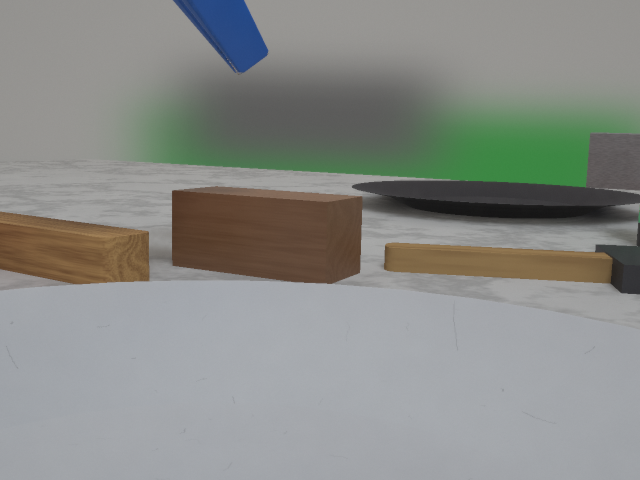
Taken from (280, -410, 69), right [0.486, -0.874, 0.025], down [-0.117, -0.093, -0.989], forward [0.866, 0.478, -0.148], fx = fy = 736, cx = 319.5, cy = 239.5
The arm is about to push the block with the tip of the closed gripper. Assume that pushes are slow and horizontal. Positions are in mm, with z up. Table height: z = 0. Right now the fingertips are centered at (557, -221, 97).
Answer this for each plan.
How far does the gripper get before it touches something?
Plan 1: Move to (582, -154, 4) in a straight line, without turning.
About 69 mm
